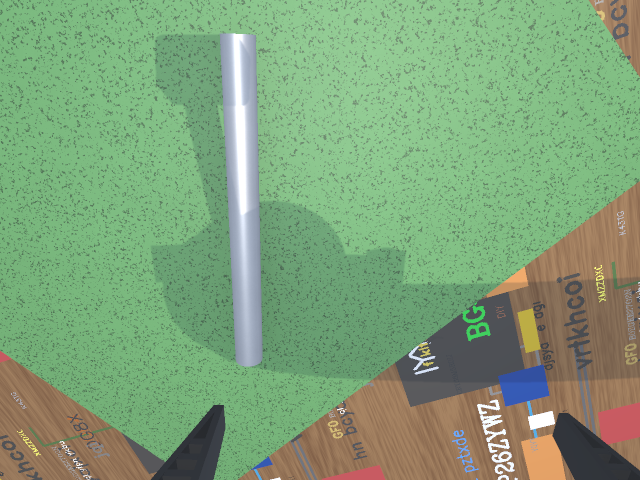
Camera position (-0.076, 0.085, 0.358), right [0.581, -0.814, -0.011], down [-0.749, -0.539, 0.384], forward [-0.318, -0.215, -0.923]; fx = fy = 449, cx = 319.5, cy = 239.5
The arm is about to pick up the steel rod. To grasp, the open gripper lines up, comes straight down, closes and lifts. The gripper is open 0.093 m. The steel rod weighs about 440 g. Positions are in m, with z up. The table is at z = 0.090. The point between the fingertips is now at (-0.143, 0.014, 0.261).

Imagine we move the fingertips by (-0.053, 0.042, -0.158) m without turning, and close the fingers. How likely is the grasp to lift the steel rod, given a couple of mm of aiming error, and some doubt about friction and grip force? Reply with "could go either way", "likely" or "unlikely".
could go either way

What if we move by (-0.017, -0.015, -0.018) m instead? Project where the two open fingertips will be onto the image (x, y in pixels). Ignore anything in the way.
(246, 427) and (522, 434)

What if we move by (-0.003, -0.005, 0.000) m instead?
(234, 431) and (559, 438)

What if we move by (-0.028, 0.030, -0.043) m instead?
(141, 340) and (388, 346)

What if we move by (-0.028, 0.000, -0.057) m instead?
(218, 356) and (441, 361)

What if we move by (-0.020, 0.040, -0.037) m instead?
(121, 321) and (385, 328)

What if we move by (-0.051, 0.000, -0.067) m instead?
(197, 376) and (402, 381)

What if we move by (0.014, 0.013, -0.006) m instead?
(214, 349) and (549, 357)

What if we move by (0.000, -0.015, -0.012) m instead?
(272, 408) and (569, 415)
